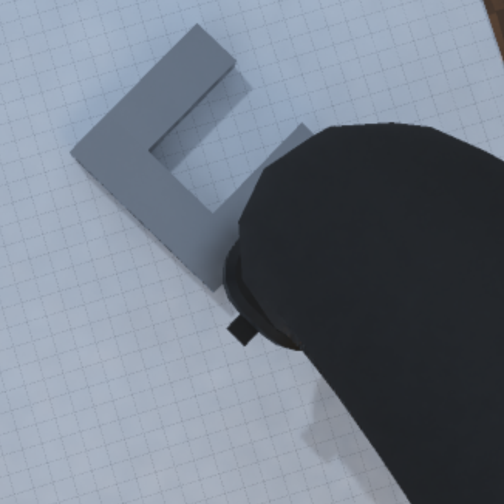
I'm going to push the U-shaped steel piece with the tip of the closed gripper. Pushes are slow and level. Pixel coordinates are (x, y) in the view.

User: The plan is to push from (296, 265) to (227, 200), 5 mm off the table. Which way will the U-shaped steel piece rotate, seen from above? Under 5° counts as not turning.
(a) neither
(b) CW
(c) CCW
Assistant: a
